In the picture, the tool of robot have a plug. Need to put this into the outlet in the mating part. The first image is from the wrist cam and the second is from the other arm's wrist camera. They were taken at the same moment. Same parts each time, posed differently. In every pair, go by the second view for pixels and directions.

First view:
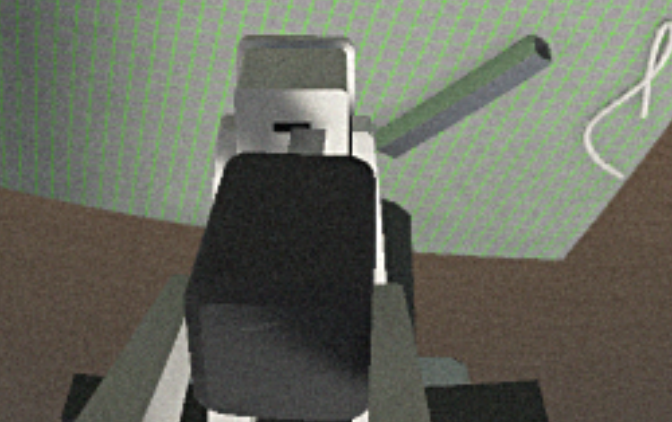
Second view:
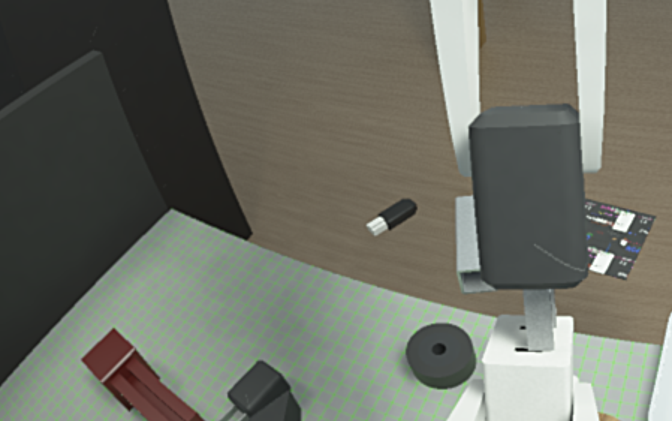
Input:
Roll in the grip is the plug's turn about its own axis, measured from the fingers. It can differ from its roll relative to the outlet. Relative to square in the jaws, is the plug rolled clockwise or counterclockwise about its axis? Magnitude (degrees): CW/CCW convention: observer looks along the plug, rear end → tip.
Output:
0.0°
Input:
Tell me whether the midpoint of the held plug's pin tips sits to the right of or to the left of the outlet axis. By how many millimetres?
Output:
3.2 mm right
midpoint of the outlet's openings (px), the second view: (530, 338)
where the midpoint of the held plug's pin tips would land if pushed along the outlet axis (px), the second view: (543, 339)

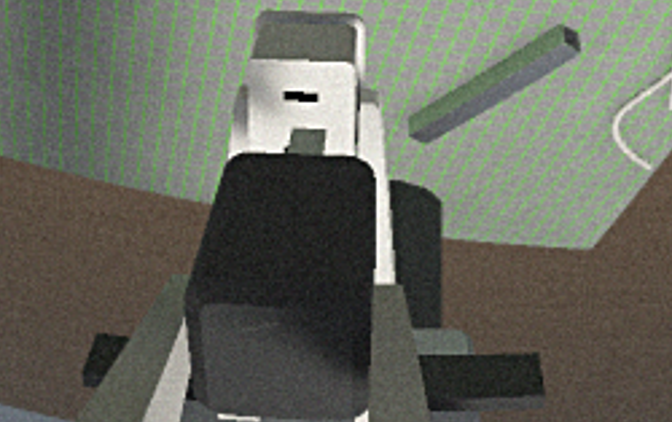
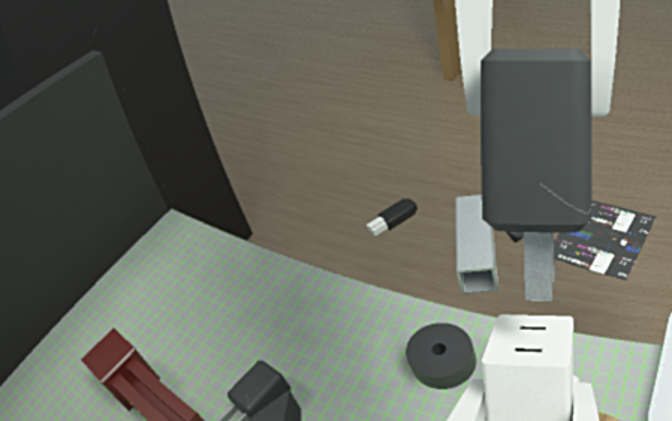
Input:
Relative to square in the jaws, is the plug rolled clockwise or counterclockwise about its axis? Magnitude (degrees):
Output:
0.0°
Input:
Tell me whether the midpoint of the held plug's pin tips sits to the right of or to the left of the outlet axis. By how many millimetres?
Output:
2.8 mm right
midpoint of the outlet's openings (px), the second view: (530, 338)
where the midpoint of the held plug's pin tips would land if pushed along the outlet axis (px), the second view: (541, 339)

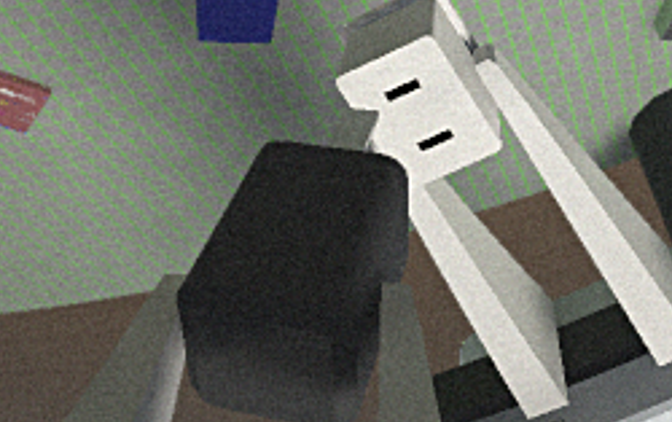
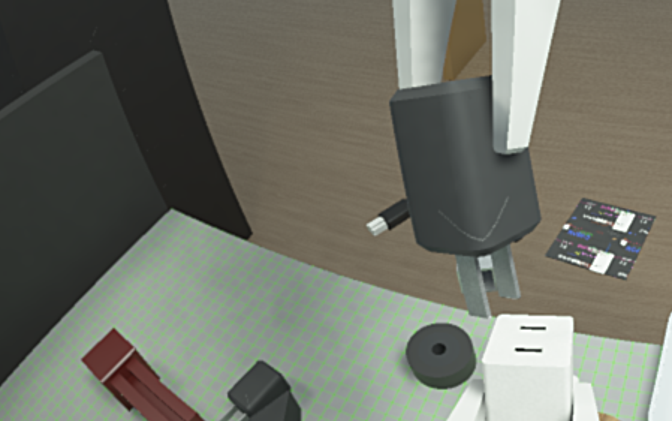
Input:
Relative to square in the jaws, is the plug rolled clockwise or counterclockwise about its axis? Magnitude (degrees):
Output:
0.7° counterclockwise
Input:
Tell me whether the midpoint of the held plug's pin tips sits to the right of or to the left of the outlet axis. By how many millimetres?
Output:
8.7 mm left
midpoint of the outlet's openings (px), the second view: (530, 338)
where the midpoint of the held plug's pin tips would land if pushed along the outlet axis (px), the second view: (496, 330)
